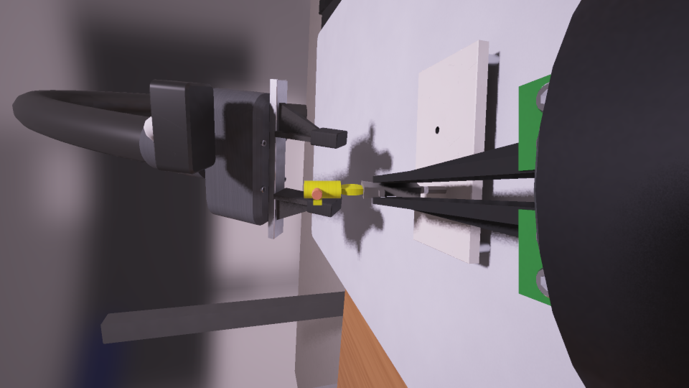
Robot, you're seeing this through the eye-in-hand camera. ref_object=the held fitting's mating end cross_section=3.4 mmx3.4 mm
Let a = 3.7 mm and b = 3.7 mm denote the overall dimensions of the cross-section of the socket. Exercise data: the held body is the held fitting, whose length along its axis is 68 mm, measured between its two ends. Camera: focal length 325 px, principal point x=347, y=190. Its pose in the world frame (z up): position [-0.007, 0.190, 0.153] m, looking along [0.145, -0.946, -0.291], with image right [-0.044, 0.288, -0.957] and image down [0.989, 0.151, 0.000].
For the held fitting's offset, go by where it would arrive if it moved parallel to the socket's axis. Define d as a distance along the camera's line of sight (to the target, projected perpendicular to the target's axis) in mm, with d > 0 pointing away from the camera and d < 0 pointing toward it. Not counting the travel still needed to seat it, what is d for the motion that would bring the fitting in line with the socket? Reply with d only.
11.4
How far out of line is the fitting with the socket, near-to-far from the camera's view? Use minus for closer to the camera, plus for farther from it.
-11.4 mm
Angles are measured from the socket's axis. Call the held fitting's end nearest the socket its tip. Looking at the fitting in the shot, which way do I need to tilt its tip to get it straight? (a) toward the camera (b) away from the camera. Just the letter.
b
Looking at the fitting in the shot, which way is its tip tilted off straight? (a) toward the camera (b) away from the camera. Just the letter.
a
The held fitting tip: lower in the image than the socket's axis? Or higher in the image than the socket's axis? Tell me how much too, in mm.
lower, 29.4 mm
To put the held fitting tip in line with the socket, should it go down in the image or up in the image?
up
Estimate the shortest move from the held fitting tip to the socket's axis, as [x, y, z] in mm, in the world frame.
[-28.8, -12.7, 0.0]
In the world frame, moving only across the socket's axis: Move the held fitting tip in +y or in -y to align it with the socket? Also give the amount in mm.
-y, 12.7 mm
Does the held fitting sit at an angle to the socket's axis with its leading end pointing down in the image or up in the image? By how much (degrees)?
up, 1.0 degrees
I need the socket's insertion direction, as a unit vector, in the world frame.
[0.00, 0.00, -1.00]
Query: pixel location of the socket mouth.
x=437, y=130
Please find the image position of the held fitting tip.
x=445, y=189
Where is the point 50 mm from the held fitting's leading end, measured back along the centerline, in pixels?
x=342, y=189
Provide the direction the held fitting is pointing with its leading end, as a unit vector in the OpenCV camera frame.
[1.00, 0.00, 0.09]
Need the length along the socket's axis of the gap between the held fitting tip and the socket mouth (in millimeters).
0.8 mm
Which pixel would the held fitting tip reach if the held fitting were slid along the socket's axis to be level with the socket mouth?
x=446, y=189
